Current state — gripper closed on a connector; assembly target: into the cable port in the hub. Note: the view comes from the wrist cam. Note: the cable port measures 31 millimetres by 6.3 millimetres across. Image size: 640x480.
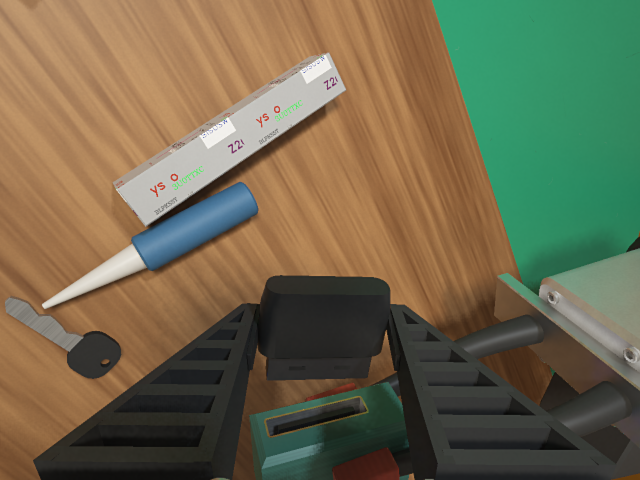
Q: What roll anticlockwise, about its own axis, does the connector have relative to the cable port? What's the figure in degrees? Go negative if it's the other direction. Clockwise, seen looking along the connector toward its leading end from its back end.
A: -9
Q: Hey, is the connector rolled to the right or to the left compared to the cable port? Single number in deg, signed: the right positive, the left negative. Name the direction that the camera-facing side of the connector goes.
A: -9
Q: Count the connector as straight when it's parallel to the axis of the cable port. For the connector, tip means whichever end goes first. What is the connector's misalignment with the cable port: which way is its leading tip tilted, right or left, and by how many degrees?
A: Left, 6 degrees
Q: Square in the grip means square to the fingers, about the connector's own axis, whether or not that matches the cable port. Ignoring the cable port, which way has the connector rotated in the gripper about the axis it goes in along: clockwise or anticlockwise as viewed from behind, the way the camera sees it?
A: anticlockwise
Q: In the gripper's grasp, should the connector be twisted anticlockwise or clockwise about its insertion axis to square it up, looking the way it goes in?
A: Clockwise
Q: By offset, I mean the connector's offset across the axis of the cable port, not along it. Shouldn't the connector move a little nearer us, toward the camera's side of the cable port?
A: Yes
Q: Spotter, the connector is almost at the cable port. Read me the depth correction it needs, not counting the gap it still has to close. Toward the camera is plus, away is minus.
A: +4.1 mm
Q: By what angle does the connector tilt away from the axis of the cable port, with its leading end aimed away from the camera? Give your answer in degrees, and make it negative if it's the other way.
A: -1
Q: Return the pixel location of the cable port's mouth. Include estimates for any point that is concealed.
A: (317, 415)
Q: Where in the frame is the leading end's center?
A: (316, 373)
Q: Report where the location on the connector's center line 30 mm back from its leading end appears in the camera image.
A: (328, 288)
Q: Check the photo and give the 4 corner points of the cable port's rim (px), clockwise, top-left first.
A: (265, 420), (359, 397), (367, 411), (269, 436)
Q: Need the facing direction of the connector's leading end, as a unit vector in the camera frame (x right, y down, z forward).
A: [-0.11, 0.90, 0.43]
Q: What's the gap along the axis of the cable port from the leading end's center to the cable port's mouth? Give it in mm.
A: 13.6 mm
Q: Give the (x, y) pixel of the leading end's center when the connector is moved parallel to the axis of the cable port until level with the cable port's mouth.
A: (316, 405)
